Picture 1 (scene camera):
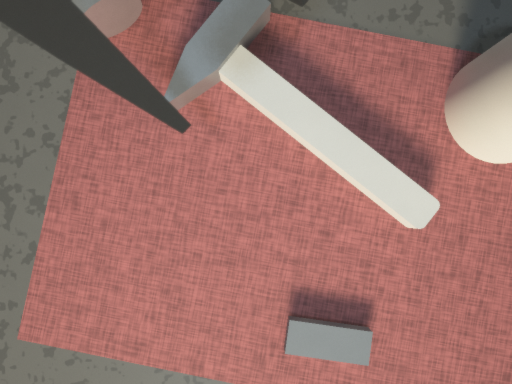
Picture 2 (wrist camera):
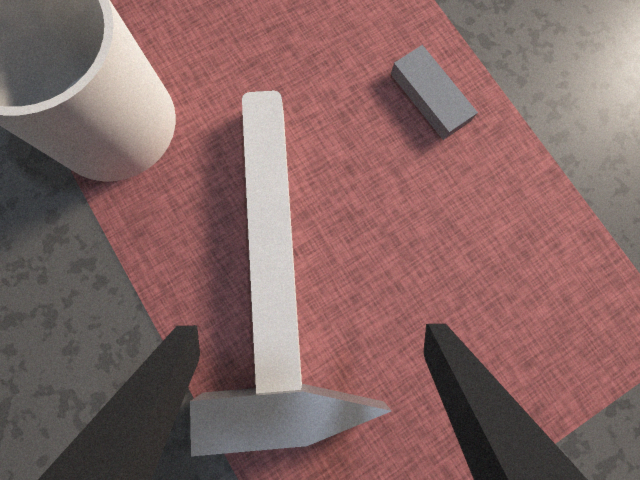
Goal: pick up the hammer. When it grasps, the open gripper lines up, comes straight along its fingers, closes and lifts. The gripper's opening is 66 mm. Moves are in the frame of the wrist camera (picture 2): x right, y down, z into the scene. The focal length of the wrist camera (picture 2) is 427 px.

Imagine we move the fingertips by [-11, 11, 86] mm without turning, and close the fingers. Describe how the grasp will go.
It's held firmly, and lifts cleanly.

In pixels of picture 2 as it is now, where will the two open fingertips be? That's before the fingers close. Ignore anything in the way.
[226, 320] and [360, 319]
